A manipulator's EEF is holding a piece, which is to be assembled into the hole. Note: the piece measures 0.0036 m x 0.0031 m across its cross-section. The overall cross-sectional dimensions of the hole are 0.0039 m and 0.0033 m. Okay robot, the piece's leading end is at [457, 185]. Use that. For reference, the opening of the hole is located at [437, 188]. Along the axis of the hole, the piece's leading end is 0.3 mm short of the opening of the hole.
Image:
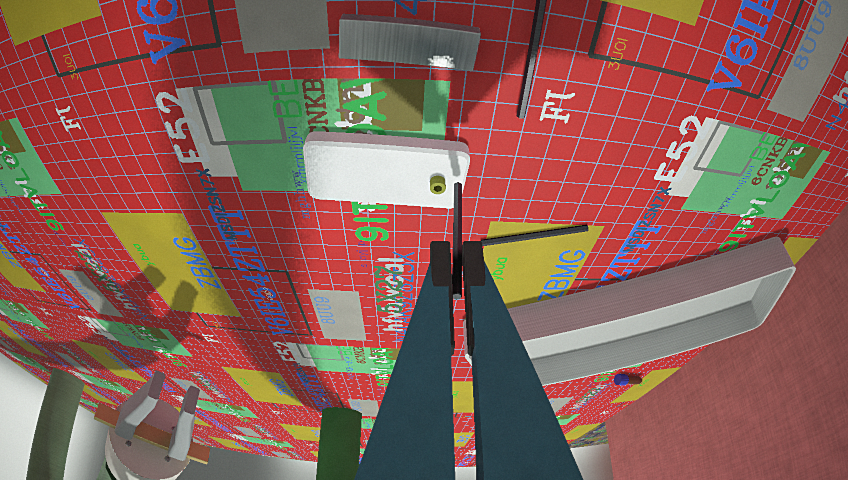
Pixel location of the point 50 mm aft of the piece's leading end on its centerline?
[456, 279]
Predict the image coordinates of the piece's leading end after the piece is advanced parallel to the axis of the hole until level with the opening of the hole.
[457, 184]
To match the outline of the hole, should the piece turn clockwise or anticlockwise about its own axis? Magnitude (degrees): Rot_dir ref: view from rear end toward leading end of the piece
Hard to tell from this view: probably between 37 degrees clockwise and 0 degrees. A closer look or another angle would help.
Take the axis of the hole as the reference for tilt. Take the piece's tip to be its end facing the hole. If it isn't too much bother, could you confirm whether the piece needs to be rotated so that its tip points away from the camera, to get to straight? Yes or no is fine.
No
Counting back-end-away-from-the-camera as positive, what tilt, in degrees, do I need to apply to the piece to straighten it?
6 degrees
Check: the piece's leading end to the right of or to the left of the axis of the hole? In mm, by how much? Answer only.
Right, 8.2 mm
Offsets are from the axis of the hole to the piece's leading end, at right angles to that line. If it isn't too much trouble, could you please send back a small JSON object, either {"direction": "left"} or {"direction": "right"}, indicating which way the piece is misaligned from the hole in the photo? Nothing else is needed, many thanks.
{"direction": "right"}
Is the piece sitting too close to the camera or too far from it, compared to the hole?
Too close
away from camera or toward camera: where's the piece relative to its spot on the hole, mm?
toward camera, 1.7 mm
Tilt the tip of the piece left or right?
Left
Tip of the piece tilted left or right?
Right
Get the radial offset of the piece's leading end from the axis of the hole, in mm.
8.4 mm
